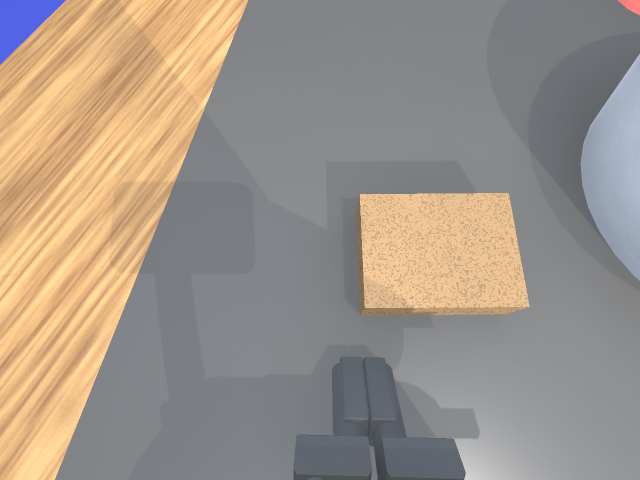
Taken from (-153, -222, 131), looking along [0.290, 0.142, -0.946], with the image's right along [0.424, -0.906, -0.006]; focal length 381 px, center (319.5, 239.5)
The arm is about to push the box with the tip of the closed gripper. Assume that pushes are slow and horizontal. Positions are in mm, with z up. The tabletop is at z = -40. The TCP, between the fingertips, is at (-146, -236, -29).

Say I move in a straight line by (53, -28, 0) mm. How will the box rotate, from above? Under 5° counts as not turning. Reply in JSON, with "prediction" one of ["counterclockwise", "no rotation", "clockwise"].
{"prediction": "counterclockwise"}
